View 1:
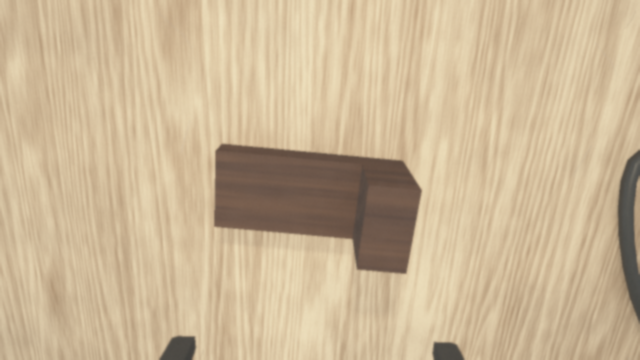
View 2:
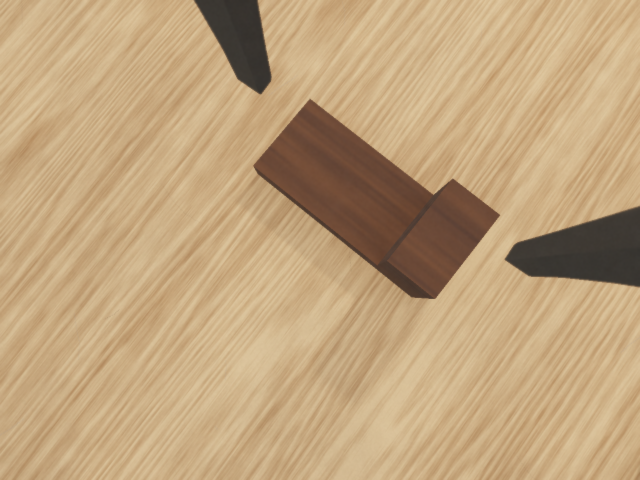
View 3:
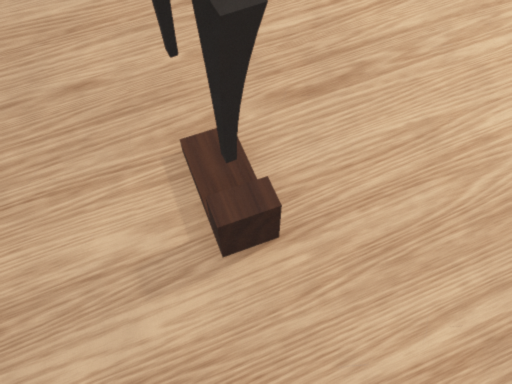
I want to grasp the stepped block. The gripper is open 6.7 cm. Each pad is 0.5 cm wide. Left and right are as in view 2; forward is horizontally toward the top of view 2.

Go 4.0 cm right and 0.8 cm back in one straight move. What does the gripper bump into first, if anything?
Nothing
